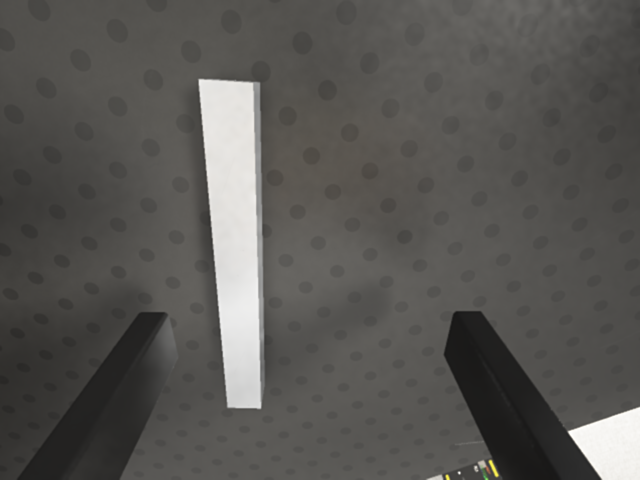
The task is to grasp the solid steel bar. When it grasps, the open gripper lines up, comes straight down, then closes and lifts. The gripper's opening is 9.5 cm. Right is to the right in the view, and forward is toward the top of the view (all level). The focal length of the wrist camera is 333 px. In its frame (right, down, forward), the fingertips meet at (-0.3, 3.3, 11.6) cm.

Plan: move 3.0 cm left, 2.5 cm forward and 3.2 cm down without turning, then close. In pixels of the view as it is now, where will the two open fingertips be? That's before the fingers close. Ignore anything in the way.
(116, 231) and (354, 232)

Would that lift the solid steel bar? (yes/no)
yes
